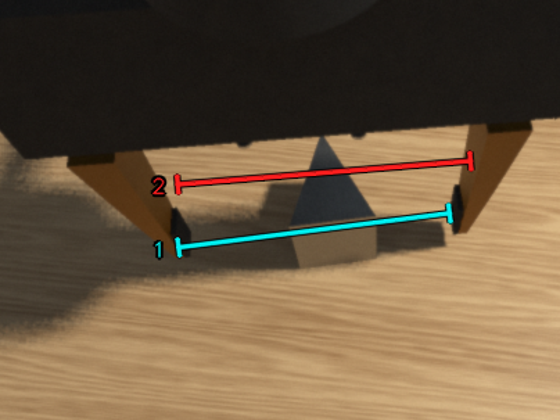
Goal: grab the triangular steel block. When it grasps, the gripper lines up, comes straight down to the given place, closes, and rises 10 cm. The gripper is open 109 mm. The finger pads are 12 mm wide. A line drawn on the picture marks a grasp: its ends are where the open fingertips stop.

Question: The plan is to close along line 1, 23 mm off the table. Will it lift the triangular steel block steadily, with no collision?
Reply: Yes.
